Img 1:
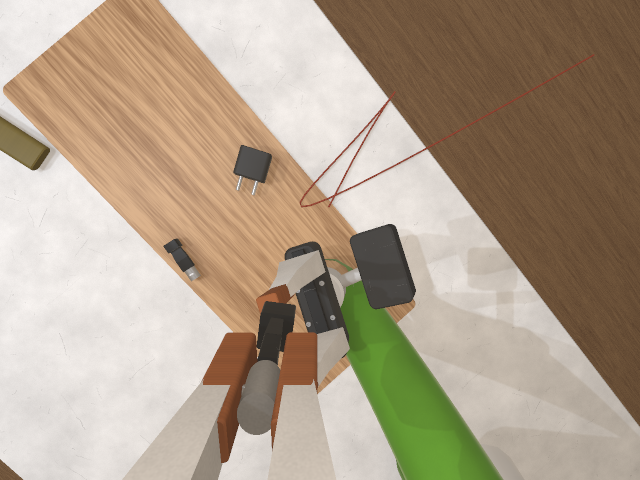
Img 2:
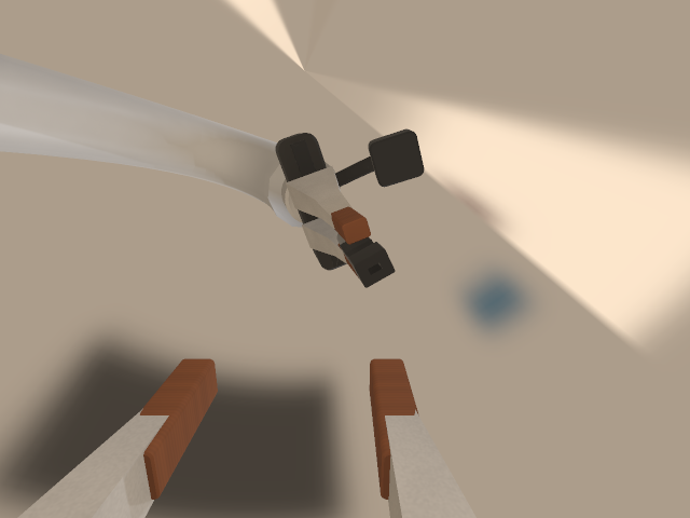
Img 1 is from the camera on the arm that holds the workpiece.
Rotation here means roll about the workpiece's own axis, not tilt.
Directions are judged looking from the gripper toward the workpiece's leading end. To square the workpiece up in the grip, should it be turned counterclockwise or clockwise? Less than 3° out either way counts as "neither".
Counterclockwise
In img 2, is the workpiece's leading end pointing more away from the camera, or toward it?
Toward
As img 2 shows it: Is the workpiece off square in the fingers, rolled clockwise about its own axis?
No
